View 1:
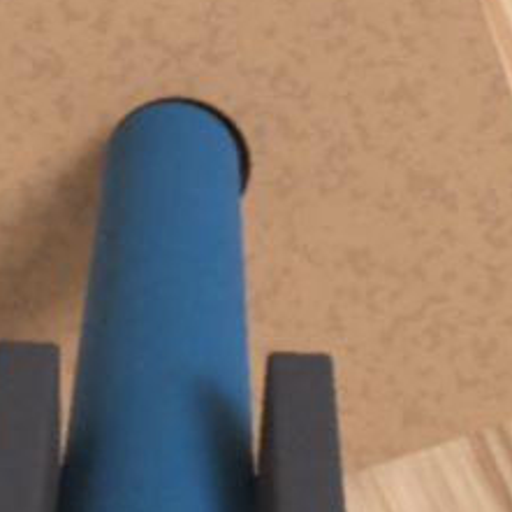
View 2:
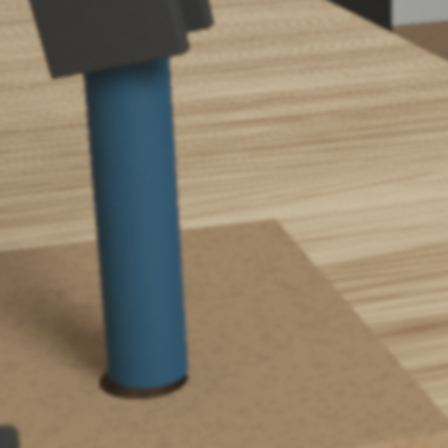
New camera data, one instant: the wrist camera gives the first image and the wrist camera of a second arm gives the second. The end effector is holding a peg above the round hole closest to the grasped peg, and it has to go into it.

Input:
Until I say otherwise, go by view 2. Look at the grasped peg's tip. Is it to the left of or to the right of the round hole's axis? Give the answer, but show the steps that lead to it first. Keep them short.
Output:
Tip at (148, 370), round hole at (143, 379)
Gap along the axis ≈ 1.3 mm
Pushed straight in, it lands at (148, 378)
Its miss has a component of 5.3 px to the right
Scale that way ≈ 6.96 px/mm
Offset = 5.3 / 6.96 = 0.8 mm
Answer: Right
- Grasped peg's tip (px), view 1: (171, 165)
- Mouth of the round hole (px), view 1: (177, 166)
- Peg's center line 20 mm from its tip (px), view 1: (166, 273)
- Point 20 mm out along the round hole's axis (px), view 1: (173, 272)
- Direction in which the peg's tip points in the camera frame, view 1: [0.00, -0.42, 0.91]
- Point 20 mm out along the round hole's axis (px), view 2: (134, 250)
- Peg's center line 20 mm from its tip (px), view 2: (138, 240)
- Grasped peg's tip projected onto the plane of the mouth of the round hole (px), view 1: (171, 159)

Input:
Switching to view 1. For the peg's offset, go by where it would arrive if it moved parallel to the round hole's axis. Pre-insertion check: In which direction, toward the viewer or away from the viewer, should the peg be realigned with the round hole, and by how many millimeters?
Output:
Away from the viewer, 0.6 mm
